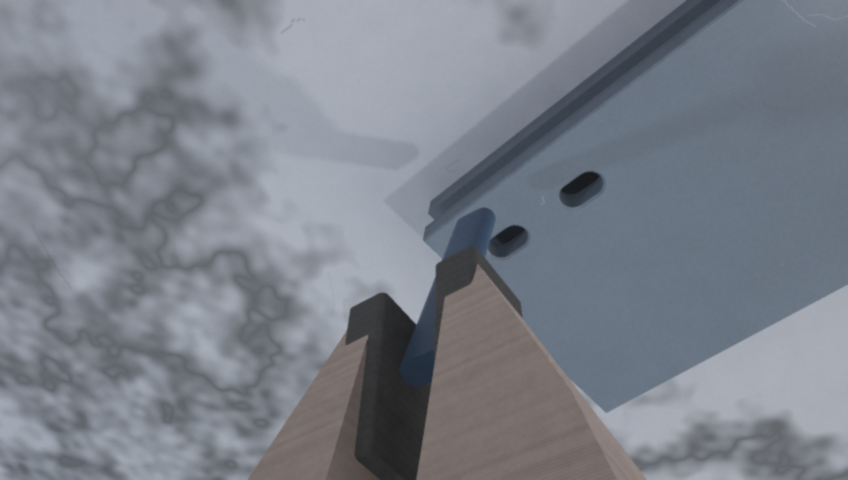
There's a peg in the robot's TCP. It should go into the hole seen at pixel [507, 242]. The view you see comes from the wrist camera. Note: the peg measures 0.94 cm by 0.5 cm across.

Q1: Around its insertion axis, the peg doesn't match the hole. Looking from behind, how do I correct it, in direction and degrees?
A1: Counter-clockwise by 9.7°
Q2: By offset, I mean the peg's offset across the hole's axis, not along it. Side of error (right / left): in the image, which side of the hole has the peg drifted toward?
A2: Left
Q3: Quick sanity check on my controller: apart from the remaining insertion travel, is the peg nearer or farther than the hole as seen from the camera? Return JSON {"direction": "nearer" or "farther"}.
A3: {"direction": "nearer"}
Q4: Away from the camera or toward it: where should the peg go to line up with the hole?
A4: Away from it
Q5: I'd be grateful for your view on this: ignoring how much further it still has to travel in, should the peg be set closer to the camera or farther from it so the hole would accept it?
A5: farther
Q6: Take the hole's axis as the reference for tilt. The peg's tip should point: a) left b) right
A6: a
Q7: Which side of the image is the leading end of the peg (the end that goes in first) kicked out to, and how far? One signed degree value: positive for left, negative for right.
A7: -5.6°
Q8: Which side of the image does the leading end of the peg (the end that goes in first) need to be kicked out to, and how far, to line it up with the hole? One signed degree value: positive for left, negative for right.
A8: 5.6°
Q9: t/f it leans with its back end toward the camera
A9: true
